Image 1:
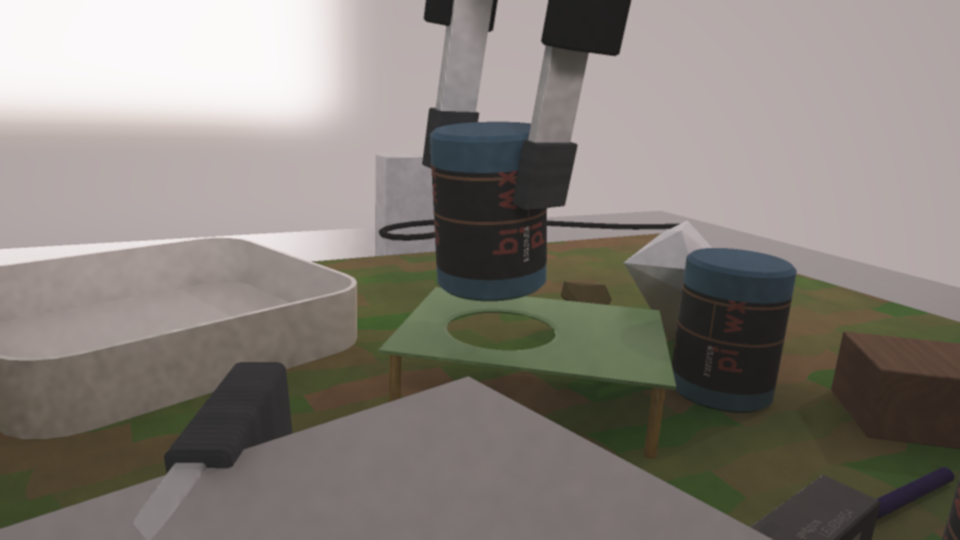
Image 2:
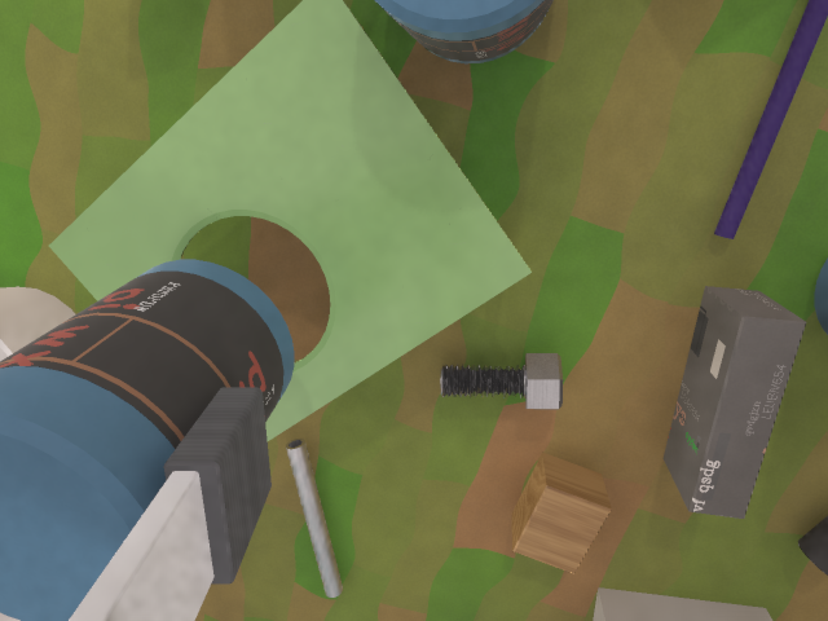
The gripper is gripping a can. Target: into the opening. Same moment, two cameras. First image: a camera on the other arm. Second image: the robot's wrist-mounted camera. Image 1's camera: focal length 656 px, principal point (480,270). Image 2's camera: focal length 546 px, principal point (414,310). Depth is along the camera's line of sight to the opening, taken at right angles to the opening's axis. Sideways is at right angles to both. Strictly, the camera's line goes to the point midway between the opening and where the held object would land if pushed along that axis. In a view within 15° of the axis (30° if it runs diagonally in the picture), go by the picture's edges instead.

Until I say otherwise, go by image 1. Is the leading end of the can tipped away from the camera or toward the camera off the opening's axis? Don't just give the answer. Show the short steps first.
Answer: If it were straight, the can would be seen about 73° from end-on
It's seen about 69° from end-on
Its rear end leans 73 - 69 = 4° toward the camera, so its leading end points away from the camera
Answer: Away
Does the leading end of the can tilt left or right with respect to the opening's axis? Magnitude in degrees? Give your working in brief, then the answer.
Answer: Leading end at (491,282)
50 mm back along its center line: (489,171)
If it were straight, that would be at (498,170)
The difference has a component of 8.4 px left
At about 2.36 px/mm, that's 8.4 / 2.36 = 3.6 mm
Its rear end leans asin(3.6 / 50) = 4° that way, so its leading end points right
Answer: Right, 4°
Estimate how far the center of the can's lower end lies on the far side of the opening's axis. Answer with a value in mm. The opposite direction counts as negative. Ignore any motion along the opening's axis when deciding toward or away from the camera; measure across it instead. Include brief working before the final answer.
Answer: Image 1: leading end at (491,282), opening at (501,327)
Image 2: leading end at (211,340), opening at (251,297)
Let g be the gap along the axis, d the offset away from image 1's camera, and s the offset to the right in image 1
s ≈ -5.5 mm
In image 1 it looks 19.9 mm out along the axis: 0.94 g + 0.35 d = 19.9
In image 2 it looks 3.2 mm across the axis (down is positive): -0.98 d - 0.17 s = 3.2
Solving: g = 22.0 mm, d = -2.3 mm
Answer: -2.3
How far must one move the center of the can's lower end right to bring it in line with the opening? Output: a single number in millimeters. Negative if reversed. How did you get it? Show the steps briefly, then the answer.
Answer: Leading end at (491,282), opening at (501,327)
Gap along the axis ≈ 22.1 mm
Pushed straight in, it lands at (489,328)
Its miss has a component of 12.0 px left
Scale that way ≈ 2.19 px/mm
Offset = 12.0 / 2.19 = 5.5 mm
Answer: +5.5
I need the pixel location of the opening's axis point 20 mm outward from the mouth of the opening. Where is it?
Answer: (503,286)
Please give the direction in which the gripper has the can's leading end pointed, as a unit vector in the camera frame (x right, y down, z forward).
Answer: [0.03, 0.94, 0.34]
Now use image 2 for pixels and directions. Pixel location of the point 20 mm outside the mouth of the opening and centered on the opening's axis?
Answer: (219,319)
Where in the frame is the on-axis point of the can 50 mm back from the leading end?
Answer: (87,464)
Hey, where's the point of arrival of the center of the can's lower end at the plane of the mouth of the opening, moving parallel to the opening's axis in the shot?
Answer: (246,314)
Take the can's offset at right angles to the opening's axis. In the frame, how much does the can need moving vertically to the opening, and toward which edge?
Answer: 3.1 mm, toward the top edge
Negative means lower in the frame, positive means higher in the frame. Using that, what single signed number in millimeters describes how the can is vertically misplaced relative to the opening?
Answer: -3.1 mm
